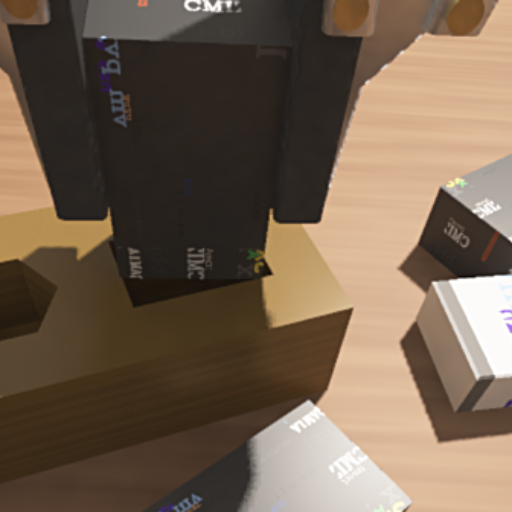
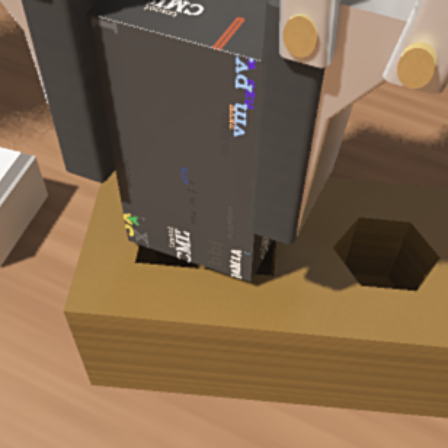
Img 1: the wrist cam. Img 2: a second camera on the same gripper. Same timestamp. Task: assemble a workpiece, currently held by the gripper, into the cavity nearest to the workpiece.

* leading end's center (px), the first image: (190, 246)
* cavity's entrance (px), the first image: (190, 258)
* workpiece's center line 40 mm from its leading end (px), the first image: (188, 35)
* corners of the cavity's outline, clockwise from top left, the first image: (107, 241), (239, 214), (274, 274), (133, 308)
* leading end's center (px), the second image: (206, 232)
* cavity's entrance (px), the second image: (209, 235)
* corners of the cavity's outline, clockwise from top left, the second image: (149, 198), (278, 210), (274, 276), (134, 262)
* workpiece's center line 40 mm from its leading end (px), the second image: (201, 33)
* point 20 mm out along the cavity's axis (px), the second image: (208, 156)
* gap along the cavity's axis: 1.9 mm
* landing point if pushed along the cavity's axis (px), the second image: (206, 239)
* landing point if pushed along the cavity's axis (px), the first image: (190, 253)
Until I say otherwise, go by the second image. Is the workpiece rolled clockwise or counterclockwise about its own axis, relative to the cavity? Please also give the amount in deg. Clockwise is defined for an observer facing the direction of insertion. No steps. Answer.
clockwise, 18°
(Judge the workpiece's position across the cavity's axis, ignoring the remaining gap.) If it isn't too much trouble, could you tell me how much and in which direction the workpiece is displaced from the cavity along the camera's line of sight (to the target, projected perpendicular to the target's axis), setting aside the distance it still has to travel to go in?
1.2 mm toward the camera
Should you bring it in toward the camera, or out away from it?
Out away from it
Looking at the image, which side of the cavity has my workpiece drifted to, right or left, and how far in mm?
Left, 0.7 mm
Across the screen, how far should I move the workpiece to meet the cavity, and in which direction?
0.7 mm to the right
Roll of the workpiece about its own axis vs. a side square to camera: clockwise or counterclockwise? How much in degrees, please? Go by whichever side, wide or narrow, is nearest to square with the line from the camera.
clockwise, 25°
